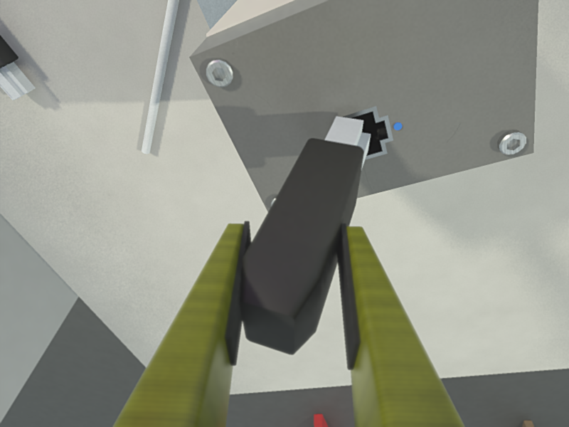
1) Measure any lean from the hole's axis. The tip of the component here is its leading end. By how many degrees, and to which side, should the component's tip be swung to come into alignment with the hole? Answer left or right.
17.0 degrees, left

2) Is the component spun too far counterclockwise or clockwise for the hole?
Clockwise

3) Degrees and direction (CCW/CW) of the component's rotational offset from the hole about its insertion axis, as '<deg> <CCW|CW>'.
20.8 CW

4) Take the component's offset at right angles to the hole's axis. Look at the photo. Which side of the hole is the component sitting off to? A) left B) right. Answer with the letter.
A

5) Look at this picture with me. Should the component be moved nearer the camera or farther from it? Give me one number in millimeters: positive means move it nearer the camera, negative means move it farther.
-2.0 mm
